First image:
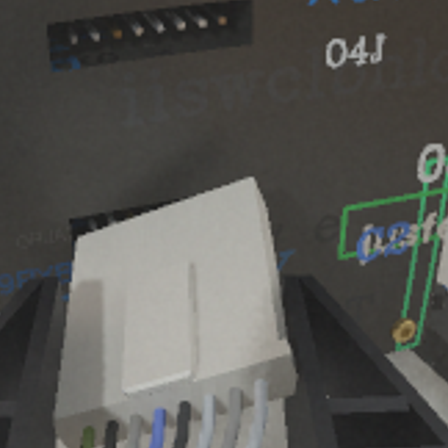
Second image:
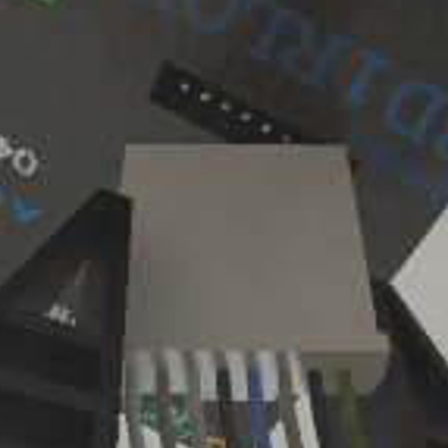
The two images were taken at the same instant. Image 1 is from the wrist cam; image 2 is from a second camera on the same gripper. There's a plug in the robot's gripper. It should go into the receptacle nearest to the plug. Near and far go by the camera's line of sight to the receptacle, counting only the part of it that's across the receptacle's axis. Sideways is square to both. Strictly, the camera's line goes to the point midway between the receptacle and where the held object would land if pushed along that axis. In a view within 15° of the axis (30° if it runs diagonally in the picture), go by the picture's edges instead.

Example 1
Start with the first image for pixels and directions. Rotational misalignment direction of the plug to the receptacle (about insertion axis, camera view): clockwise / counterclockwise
counterclockwise
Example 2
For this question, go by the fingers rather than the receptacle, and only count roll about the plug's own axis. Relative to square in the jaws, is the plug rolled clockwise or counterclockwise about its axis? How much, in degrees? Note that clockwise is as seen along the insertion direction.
22° counterclockwise
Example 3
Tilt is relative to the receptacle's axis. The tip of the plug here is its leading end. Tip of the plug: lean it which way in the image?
Left
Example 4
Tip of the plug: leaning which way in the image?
Right
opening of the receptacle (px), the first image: [163, 221]
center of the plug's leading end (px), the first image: [170, 221]
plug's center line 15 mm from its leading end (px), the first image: [171, 305]
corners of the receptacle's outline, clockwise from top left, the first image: [69, 219], [251, 186], [250, 224], [74, 257]
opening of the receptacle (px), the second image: [252, 130]
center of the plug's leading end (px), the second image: [235, 161]
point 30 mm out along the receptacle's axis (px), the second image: [158, 314]
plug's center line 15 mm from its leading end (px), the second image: [237, 255]
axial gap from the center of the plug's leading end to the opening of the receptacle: 3.6 mm
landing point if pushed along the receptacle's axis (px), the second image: [244, 144]
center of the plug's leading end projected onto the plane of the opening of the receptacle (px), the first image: [162, 207]
